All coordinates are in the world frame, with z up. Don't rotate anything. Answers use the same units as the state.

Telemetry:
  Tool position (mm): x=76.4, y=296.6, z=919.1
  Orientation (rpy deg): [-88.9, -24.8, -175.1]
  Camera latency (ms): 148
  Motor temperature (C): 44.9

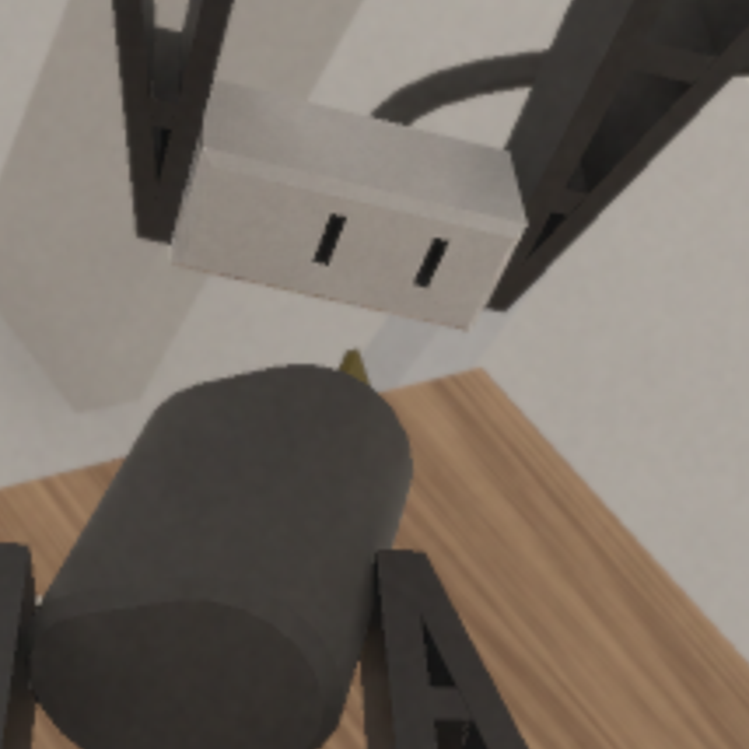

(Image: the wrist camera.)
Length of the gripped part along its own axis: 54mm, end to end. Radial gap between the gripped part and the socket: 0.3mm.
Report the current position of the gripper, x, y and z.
x=76.4, y=296.6, z=919.1
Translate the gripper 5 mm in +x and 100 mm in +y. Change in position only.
x=5.0, y=100.0, z=0.0
